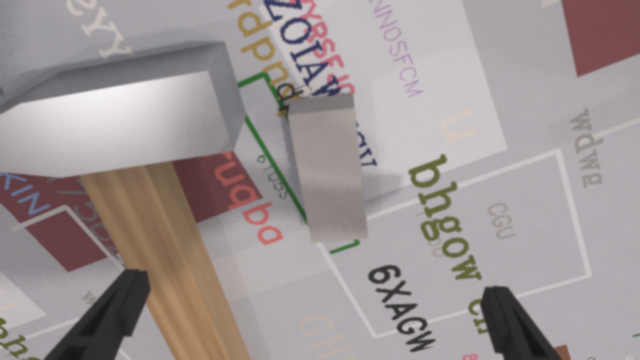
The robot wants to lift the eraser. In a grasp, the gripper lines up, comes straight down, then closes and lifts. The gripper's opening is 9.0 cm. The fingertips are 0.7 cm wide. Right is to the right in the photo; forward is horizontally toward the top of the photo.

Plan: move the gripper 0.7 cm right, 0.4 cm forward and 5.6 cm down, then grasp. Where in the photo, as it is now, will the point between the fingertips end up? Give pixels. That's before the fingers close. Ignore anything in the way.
[340, 167]

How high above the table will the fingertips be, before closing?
0.3 cm

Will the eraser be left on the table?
No

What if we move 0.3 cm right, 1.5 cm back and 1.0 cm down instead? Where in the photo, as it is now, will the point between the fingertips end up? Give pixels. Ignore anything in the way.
[325, 299]
